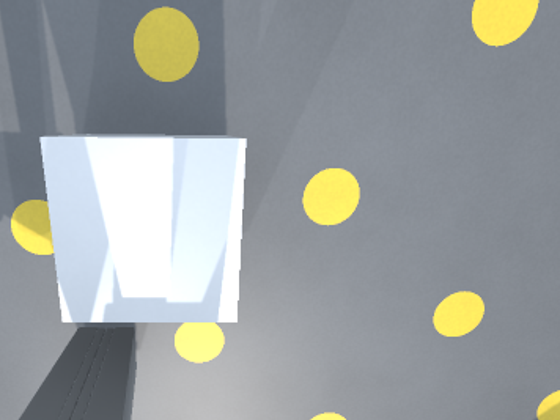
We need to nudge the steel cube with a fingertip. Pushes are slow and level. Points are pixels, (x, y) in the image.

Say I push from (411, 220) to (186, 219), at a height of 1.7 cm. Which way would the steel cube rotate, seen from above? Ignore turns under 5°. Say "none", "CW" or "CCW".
none
